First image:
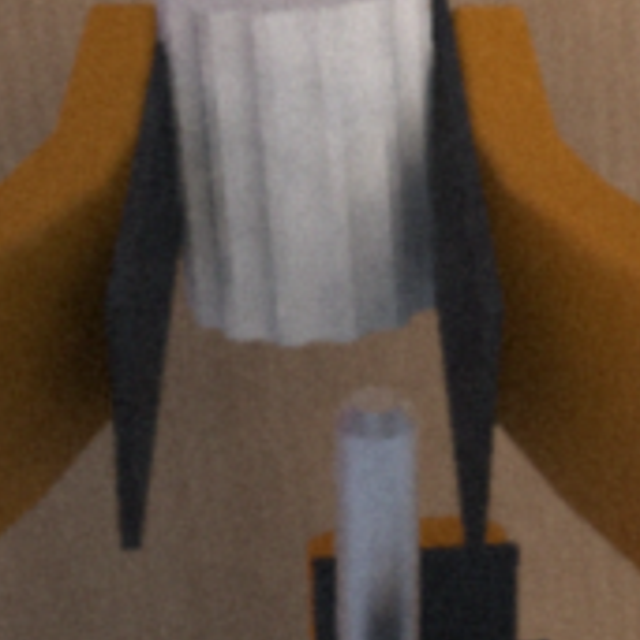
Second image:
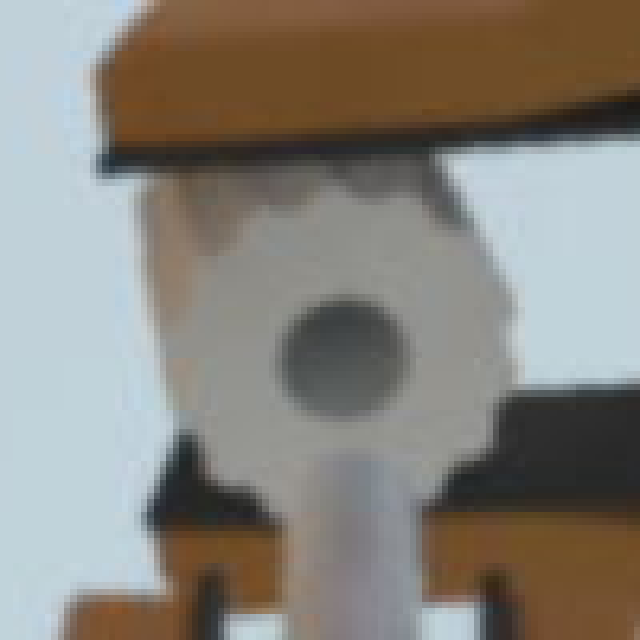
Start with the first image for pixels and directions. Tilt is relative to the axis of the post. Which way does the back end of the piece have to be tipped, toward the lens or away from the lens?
Toward the lens
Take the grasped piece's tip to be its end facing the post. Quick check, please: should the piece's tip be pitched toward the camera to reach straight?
No
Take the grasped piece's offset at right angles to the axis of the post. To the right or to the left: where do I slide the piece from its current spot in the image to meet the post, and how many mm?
To the right, 3.5 mm
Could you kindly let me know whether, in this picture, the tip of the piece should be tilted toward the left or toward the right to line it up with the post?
The tip should be tilted toward the left.
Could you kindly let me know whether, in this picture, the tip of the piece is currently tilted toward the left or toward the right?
The tip is tilted toward the right.
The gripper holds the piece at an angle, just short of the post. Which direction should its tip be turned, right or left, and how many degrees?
Left, 3 degrees
